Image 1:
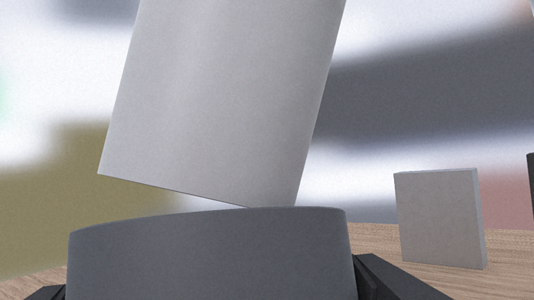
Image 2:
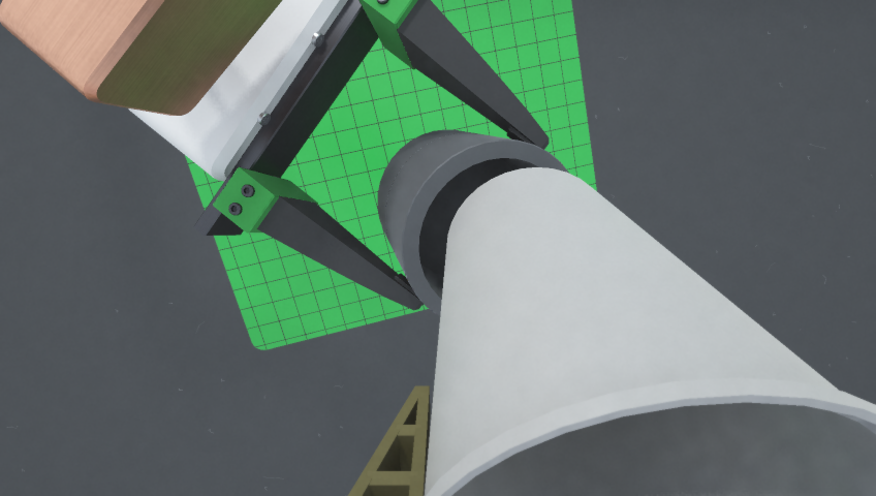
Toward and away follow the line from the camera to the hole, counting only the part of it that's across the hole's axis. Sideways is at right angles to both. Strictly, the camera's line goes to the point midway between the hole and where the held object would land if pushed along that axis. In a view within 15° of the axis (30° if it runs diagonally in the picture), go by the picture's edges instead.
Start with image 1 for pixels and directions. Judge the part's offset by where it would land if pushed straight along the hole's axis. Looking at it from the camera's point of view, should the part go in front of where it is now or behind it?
front
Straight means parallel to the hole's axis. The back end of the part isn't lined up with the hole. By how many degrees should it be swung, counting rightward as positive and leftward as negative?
-17°
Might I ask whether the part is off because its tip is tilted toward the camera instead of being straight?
No
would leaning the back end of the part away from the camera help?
yes
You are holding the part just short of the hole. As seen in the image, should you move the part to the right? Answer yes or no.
Yes
